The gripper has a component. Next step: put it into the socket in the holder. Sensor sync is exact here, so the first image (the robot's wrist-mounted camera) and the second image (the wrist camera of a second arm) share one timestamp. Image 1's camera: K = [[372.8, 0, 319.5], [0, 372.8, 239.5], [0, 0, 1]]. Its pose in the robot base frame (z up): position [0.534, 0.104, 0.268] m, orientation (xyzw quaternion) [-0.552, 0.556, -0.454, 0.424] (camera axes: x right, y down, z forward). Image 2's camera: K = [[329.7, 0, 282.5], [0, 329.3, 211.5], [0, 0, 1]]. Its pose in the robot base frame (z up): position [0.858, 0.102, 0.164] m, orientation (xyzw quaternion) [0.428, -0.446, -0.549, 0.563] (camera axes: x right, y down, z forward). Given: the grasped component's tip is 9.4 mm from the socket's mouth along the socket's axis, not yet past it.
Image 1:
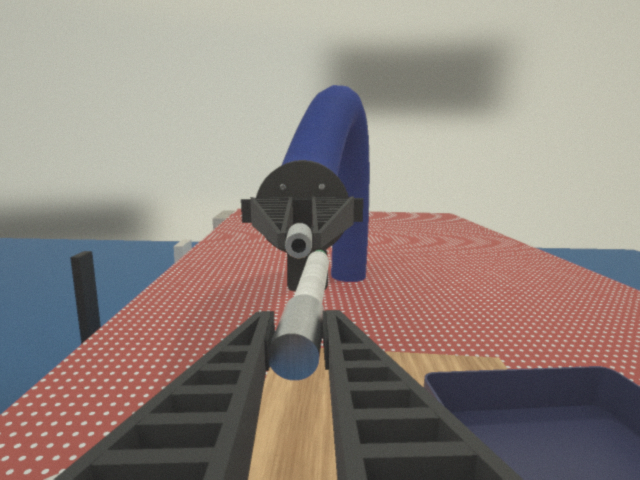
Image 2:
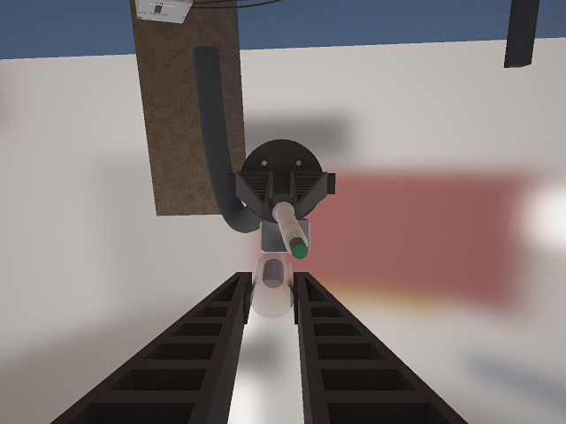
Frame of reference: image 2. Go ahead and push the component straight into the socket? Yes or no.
No. Swing the component's tail end 6 degrees to the right, pivoting on its leading end. Move the component 11 mm to the left and 3 mm further from the camera. Then push it straight in.
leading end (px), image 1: (319, 256)
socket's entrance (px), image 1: (298, 245)
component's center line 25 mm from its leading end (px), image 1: (315, 271)
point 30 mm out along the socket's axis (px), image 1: (297, 261)
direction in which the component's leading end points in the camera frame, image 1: [0.07, -0.23, 0.97]
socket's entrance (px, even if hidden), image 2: (273, 268)
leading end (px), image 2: (300, 251)
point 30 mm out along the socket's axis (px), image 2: (275, 243)
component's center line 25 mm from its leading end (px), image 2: (292, 234)
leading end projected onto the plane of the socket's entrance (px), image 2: (301, 260)
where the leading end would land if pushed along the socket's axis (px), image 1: (319, 251)

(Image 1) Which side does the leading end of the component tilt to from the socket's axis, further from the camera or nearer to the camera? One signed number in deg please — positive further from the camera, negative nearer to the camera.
0

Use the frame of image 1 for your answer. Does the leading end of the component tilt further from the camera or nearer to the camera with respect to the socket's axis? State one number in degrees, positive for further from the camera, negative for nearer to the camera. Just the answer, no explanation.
0
